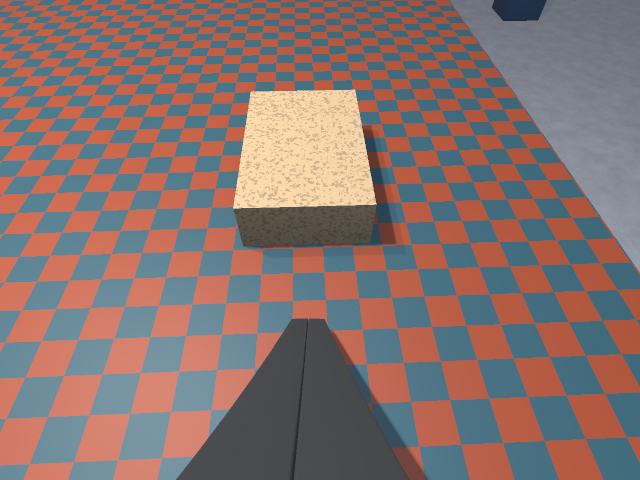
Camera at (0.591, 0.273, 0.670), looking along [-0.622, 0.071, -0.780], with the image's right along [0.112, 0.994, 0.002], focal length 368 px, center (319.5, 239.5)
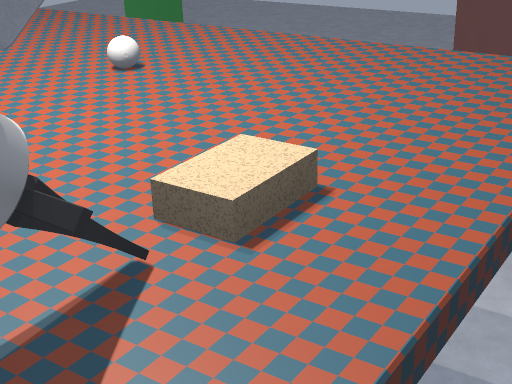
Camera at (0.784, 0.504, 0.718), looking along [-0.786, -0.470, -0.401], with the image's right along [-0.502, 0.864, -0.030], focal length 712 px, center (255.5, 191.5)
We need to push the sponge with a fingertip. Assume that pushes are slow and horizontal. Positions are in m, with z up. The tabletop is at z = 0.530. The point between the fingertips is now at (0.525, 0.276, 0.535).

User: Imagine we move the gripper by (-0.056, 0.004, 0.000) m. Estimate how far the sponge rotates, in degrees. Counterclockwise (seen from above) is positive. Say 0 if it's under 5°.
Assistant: 0

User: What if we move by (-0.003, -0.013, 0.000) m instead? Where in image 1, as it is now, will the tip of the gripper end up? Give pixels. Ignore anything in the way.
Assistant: (274, 319)

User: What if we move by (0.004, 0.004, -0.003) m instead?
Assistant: (319, 334)
